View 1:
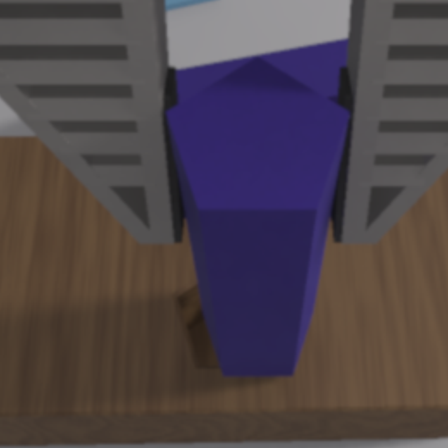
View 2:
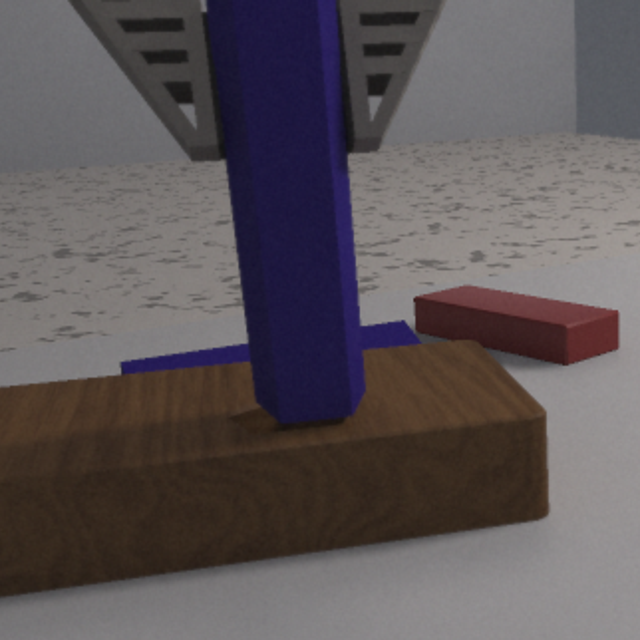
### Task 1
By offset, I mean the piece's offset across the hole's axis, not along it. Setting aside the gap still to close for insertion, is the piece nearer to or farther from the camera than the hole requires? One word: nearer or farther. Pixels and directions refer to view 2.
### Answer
nearer
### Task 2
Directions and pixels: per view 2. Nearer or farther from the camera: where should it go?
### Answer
farther
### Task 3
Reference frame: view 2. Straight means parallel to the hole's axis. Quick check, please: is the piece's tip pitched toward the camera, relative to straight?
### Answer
No
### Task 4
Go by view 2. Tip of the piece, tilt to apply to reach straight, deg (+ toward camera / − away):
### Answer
5°
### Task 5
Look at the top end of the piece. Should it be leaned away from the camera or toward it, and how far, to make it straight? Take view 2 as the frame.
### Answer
Away from the camera, 5 degrees
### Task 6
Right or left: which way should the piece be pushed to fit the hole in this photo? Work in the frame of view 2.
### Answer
It should be pushed to the left.
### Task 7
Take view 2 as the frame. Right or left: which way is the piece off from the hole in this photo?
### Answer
It's off to the right.
